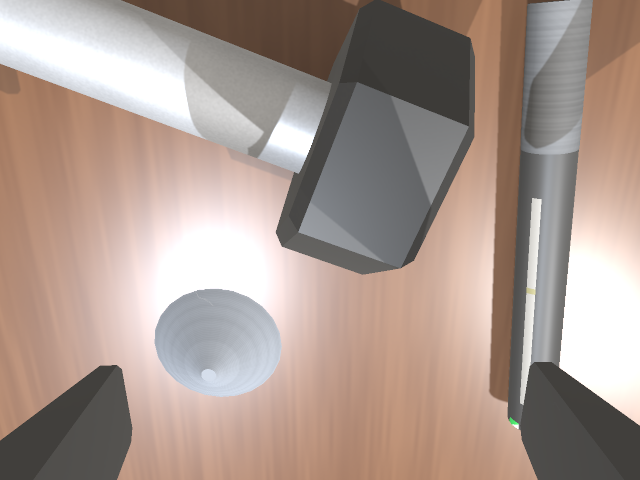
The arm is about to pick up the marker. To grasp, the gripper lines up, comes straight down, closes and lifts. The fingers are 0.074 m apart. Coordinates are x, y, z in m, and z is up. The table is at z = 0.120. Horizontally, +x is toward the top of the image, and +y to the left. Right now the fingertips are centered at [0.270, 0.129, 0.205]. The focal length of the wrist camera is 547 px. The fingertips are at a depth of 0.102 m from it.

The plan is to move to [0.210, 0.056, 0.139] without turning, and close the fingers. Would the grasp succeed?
No
